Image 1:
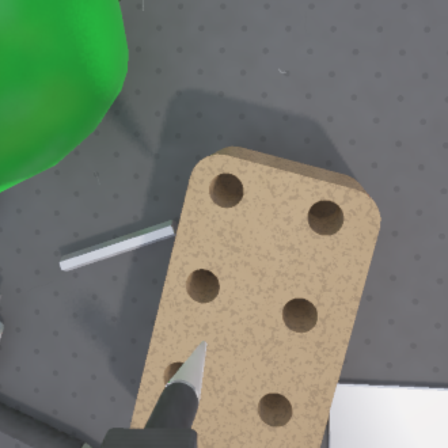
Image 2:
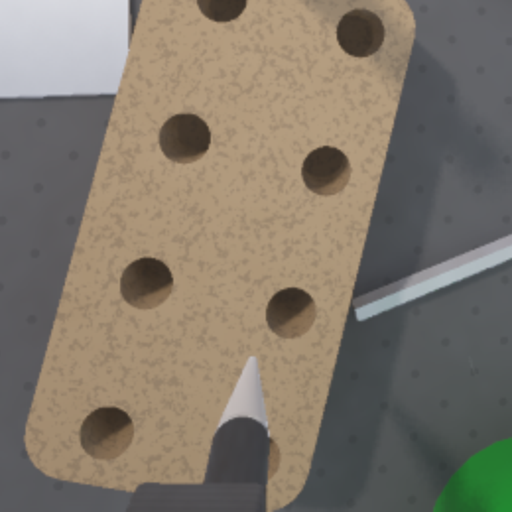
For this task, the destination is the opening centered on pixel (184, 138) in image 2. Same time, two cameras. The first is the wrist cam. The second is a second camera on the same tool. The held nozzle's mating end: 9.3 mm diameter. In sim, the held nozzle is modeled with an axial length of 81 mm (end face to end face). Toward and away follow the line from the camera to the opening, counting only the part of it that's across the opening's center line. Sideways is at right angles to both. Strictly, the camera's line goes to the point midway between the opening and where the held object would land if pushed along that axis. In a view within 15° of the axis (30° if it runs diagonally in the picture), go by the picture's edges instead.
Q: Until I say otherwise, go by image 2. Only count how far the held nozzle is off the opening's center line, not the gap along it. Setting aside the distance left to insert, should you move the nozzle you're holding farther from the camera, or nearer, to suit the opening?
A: Nearer
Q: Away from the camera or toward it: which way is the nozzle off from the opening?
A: away
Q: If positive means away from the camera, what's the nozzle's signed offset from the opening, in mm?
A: +30.4 mm
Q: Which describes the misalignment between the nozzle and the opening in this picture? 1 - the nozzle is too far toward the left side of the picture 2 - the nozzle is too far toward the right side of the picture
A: 2
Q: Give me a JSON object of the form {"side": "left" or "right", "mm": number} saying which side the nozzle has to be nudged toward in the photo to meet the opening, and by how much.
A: {"side": "left", "mm": 34.6}
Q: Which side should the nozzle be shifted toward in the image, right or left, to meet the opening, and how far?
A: Left, 34.6 mm
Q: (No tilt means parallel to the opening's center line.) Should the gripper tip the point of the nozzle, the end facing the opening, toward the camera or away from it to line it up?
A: Away from it
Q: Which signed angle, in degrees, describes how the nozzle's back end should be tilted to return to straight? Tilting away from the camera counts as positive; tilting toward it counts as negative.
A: -2°
